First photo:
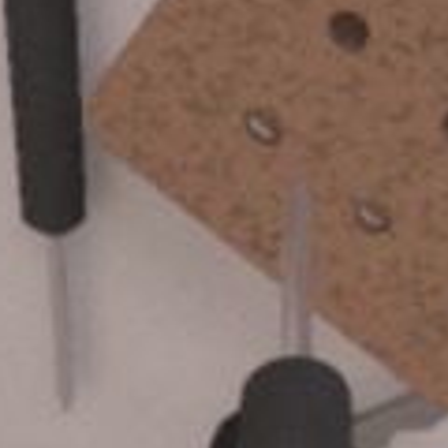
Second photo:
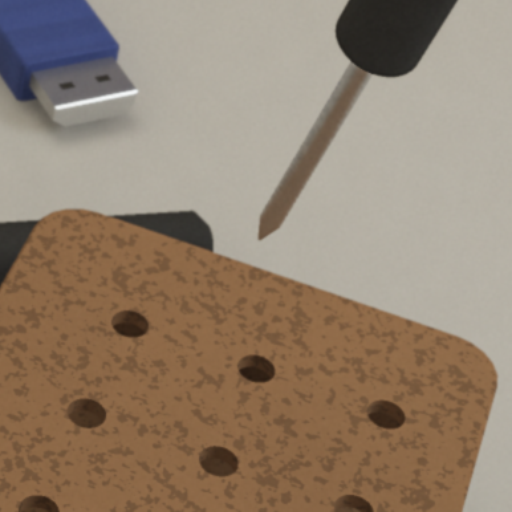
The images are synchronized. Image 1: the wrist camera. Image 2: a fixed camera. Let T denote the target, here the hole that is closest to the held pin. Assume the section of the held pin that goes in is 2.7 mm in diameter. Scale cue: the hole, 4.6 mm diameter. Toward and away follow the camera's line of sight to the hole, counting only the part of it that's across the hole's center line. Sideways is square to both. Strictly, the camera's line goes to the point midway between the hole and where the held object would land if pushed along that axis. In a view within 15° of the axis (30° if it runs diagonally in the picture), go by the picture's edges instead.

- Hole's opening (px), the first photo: [348, 30]
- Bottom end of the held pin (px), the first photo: [297, 176]
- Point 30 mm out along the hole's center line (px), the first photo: [272, 178]
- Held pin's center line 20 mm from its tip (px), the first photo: [296, 285]
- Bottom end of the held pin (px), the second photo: [259, 239]
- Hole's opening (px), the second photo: [256, 368]
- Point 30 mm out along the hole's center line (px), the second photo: [305, 183]
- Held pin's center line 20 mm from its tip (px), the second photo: [319, 139]
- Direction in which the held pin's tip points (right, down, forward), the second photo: [-0.24, 0.61, 0.75]
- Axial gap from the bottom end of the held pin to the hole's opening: 22 mm
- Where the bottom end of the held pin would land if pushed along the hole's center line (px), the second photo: [224, 375]
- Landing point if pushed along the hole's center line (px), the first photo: [351, 68]

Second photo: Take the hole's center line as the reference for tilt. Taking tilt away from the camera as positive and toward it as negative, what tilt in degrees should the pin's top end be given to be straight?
+11°

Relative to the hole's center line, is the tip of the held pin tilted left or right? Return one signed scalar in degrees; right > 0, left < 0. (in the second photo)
-10

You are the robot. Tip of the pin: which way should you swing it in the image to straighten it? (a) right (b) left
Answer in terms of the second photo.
a

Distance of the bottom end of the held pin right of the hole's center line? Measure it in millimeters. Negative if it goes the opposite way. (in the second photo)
-3

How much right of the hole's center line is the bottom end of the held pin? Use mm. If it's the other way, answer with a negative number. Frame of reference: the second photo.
-3

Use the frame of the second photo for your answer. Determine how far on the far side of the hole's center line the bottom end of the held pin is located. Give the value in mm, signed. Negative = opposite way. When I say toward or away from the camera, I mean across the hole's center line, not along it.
-3

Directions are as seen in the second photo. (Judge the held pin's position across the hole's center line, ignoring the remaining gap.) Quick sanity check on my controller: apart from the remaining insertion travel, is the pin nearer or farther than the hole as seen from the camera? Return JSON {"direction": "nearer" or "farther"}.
{"direction": "nearer"}
